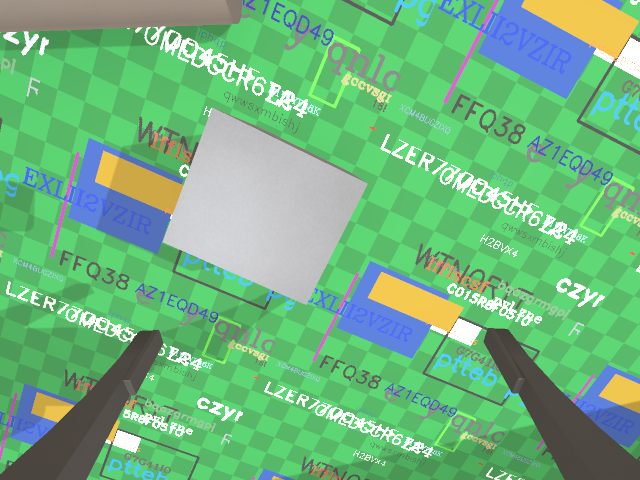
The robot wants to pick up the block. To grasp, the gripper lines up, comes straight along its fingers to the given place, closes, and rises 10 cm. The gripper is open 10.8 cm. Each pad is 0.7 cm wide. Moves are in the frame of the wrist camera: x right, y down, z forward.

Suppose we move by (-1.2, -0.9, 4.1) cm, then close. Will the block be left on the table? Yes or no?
Yes

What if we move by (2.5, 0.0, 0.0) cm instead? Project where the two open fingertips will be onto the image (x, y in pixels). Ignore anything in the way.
(236, 335) and (559, 334)

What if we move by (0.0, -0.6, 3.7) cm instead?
(201, 299) and (443, 297)

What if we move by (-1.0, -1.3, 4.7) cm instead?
(188, 280) and (415, 279)
